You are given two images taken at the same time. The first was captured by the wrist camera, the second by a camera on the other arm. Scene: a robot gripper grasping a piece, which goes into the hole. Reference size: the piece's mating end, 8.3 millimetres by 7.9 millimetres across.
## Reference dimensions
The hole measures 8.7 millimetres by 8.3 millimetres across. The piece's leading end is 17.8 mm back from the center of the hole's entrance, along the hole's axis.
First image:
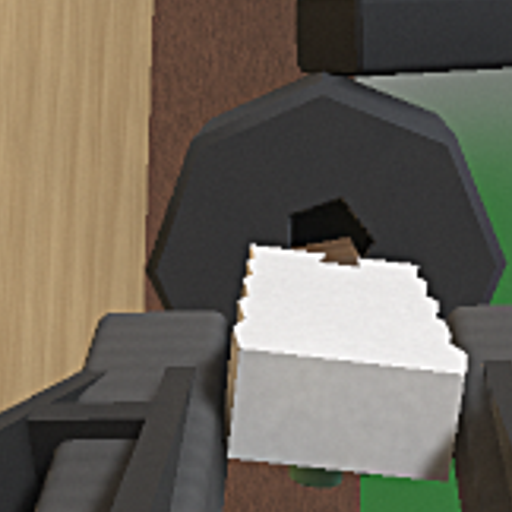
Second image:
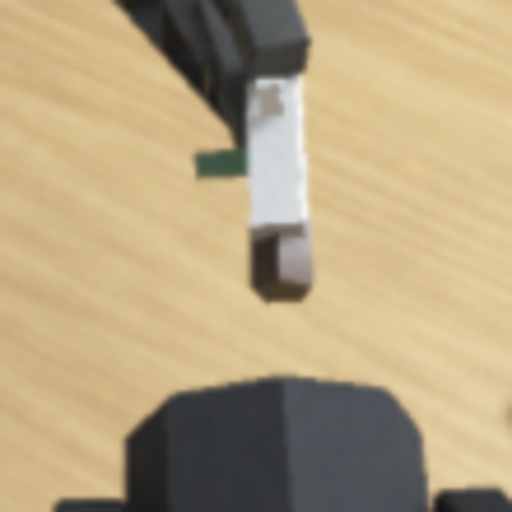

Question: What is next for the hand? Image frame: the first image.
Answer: Roll the piece 8° counterclockwise, as seen from its back end. Then guide it straight in.
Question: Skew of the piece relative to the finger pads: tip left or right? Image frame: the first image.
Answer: left
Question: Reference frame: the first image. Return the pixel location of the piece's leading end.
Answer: [327, 282]
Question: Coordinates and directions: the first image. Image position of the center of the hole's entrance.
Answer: [327, 243]
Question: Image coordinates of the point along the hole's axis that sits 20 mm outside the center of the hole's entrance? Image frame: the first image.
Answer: [326, 287]
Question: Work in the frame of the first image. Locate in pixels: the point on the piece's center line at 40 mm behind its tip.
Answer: [345, 413]
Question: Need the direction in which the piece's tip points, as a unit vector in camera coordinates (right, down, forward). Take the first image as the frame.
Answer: [-0.04, -0.26, 0.96]
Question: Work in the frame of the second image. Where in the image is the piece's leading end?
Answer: [282, 292]
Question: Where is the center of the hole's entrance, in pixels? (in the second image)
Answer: [292, 424]
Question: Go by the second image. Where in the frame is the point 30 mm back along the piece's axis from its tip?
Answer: [275, 94]
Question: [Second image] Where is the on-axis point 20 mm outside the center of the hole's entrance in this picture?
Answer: [281, 277]
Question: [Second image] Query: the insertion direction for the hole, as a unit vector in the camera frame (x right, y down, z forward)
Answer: [0.02, 0.89, -0.46]
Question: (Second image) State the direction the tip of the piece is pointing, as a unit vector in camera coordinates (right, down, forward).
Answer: [-0.01, 0.90, -0.44]
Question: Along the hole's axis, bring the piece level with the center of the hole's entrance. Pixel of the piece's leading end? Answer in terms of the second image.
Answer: [292, 423]
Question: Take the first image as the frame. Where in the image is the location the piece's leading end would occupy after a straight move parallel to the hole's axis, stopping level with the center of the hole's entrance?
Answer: [327, 243]
